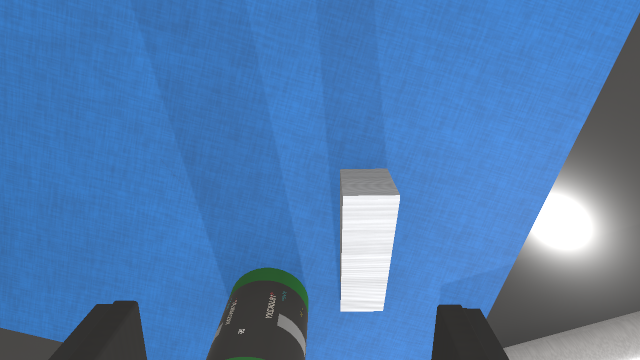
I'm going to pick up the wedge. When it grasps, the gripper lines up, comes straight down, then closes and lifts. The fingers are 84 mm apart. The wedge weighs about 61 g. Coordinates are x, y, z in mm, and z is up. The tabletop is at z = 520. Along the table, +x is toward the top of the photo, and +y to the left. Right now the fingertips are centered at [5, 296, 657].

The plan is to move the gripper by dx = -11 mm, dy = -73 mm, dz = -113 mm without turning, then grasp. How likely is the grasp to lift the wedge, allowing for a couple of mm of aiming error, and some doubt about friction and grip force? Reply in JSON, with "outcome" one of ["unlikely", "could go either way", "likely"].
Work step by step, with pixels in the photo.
Open fingertips: [360, 216] and [511, 218]
Their height above the table: 23 mm
Way in: a finger hits the wedge at [352, 208].
Answer: {"outcome": "unlikely"}

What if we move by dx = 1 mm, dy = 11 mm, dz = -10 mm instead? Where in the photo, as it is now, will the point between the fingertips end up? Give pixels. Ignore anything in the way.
[254, 316]

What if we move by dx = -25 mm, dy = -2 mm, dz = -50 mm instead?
[305, 308]

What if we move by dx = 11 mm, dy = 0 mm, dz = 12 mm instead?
[283, 339]

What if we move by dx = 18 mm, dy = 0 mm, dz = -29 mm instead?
[294, 240]

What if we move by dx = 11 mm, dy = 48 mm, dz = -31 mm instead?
[159, 254]

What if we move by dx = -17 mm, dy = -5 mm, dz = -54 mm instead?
[312, 286]
